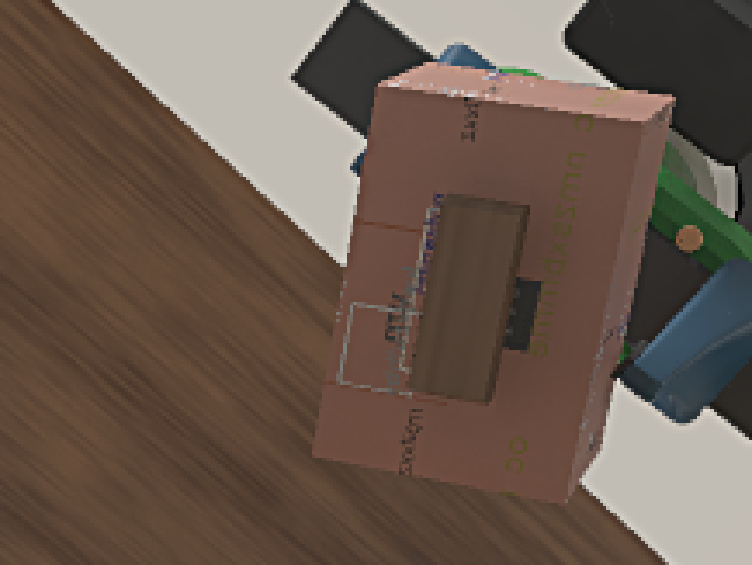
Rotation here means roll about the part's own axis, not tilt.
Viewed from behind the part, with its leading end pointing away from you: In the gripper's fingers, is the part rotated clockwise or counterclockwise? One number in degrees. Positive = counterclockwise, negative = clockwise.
-29
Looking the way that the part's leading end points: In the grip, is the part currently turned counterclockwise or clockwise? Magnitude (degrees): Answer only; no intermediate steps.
29° clockwise
